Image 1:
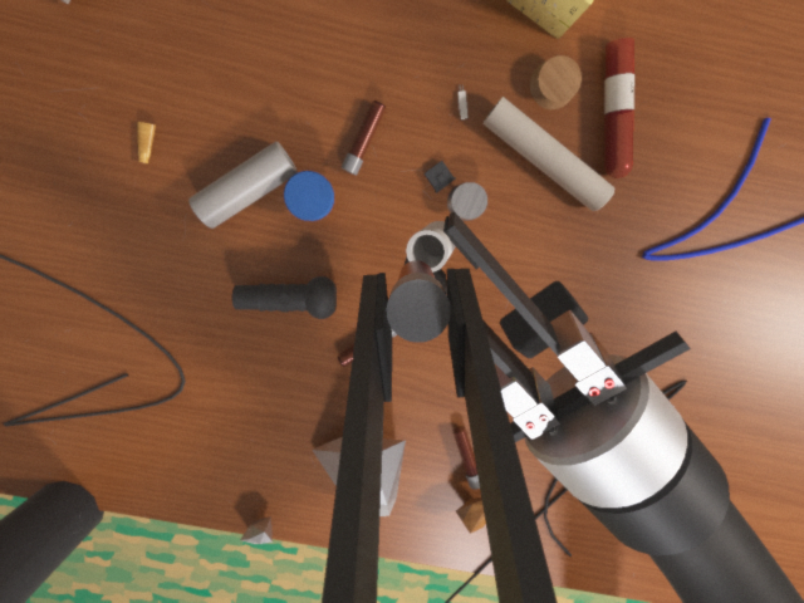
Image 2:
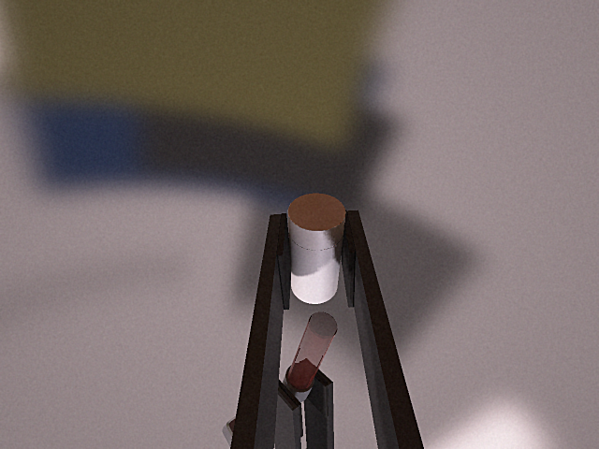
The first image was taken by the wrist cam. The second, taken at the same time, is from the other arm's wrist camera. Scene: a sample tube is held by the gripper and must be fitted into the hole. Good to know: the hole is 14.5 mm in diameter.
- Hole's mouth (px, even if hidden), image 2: [314, 284]
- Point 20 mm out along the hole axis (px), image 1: [418, 260]
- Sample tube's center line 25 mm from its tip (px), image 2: [310, 353]

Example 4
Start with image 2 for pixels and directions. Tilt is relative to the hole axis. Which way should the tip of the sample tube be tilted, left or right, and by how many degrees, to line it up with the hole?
Left, 11.7 degrees

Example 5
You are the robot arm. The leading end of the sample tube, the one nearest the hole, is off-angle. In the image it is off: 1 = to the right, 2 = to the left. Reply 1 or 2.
1
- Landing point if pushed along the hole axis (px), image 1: [425, 265]
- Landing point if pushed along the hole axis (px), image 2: [325, 292]

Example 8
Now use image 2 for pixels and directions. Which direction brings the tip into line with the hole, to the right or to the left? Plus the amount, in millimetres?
5 mm left

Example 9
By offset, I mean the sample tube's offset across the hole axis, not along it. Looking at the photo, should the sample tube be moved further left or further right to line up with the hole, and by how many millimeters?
Further left, 5 mm
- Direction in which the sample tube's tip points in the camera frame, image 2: [0.20, -0.75, -0.64]
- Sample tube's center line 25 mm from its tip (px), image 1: [416, 287]
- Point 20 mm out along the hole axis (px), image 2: [313, 312]
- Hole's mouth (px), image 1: [427, 251]
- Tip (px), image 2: [323, 323]
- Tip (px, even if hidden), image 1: [416, 277]

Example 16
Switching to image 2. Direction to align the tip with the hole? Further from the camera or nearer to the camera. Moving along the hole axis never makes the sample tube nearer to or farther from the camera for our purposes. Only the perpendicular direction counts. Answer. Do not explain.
Further

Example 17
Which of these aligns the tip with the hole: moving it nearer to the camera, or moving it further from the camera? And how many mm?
4 mm further

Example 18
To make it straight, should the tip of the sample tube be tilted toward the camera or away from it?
The tip should be tilted 3.8° toward the camera.

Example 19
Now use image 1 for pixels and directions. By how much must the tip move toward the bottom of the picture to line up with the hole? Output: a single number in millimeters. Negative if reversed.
-6

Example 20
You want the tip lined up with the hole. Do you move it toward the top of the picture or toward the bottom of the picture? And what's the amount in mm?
6 mm up
